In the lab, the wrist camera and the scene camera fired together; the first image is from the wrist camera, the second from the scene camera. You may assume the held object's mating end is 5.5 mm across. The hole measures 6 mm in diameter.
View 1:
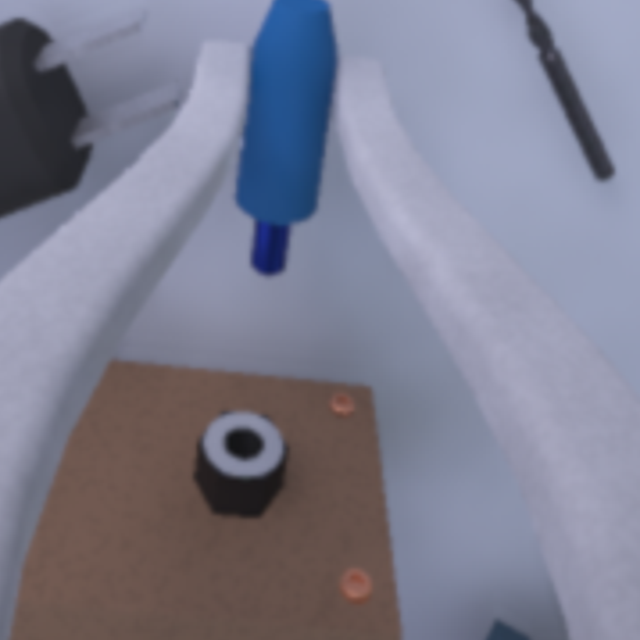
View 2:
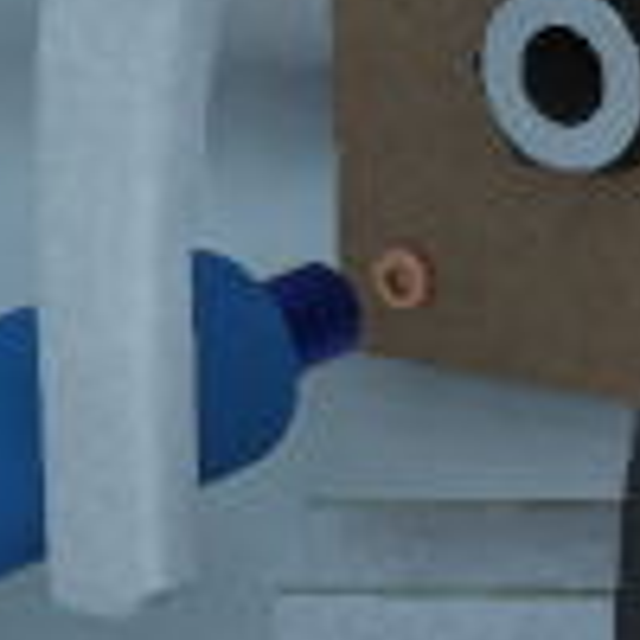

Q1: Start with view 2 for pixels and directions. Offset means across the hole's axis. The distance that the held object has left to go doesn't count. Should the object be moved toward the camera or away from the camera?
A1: toward the camera

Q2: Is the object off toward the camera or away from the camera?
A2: away from the camera

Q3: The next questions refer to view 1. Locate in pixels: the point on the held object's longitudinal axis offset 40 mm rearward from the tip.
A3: (300, 11)

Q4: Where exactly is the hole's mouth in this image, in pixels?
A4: (243, 443)

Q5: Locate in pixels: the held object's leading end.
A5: (267, 268)

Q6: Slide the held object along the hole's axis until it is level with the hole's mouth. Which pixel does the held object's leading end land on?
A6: (249, 399)

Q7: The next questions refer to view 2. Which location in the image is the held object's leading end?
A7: (329, 307)

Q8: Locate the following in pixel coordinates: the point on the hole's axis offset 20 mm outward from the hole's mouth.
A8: (355, 153)

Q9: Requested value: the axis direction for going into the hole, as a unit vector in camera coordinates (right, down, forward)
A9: [0.51, -0.21, 0.83]

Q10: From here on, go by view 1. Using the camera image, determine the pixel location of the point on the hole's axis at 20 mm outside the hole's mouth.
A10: (260, 318)

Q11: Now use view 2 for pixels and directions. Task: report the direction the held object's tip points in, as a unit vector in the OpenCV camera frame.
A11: [0.51, -0.21, 0.84]

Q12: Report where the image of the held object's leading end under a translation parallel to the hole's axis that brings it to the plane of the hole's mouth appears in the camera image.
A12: (557, 214)

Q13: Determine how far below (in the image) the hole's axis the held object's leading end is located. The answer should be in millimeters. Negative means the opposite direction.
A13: 7.3

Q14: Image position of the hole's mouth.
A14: (563, 76)

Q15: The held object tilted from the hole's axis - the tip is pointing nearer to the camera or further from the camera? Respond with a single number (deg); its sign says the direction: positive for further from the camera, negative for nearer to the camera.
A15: 0
